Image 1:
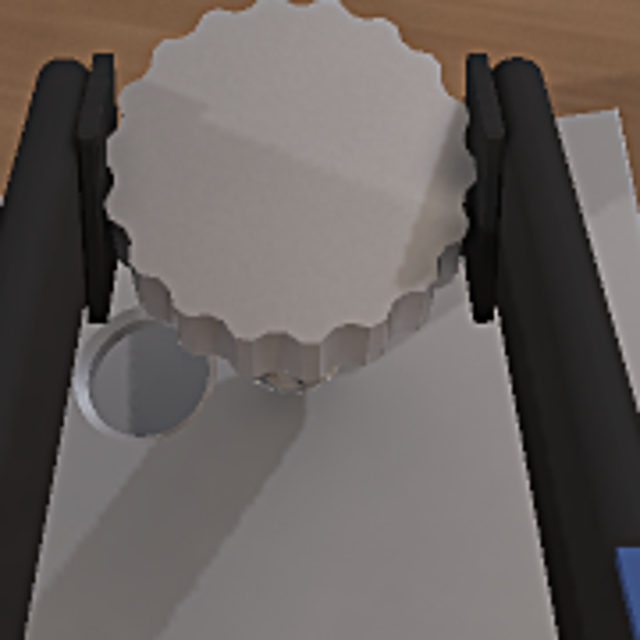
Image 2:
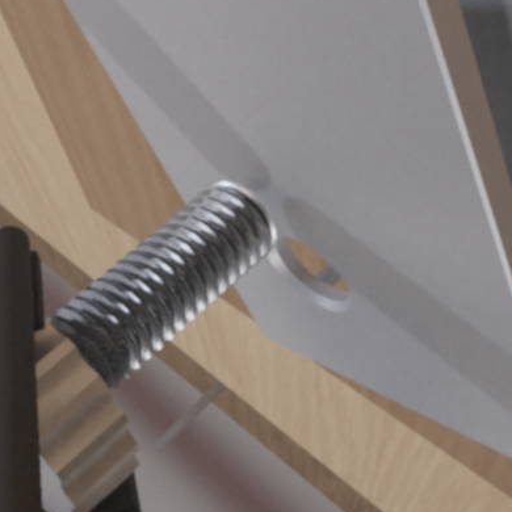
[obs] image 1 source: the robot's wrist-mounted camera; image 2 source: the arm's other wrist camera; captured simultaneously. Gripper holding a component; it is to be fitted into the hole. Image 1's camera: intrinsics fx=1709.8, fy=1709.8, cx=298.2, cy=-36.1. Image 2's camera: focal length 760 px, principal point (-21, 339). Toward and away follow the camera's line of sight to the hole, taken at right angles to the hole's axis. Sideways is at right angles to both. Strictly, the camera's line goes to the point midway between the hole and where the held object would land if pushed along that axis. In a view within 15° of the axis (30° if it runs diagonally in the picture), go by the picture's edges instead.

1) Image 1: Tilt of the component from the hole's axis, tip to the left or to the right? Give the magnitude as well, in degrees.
left, 6.0 degrees

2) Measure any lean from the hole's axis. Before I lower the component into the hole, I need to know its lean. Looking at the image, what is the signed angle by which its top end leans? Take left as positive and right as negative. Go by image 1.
-6.0°

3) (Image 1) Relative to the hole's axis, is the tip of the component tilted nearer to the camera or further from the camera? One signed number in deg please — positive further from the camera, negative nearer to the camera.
10.5

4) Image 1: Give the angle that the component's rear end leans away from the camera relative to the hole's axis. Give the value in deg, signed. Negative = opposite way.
-10.5

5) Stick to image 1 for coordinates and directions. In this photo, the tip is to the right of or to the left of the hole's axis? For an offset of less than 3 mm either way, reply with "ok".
right

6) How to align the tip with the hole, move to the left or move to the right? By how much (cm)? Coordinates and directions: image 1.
left, 1.9 cm
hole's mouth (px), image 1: (145, 372)
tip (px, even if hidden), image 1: (290, 336)
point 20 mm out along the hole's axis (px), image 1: (107, 309)
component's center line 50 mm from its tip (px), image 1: (290, 191)
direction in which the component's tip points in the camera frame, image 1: [0.00, 0.50, 0.87]
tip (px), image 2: (242, 216)
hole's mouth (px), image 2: (307, 273)
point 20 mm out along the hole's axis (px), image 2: (232, 346)
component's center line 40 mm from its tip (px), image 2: (76, 357)
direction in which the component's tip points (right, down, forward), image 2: [0.76, -0.61, 0.24]
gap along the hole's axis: 0.6 cm
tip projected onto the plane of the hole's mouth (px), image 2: (266, 192)
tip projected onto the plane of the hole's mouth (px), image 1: (298, 354)

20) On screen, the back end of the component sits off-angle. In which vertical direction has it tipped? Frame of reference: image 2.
Up
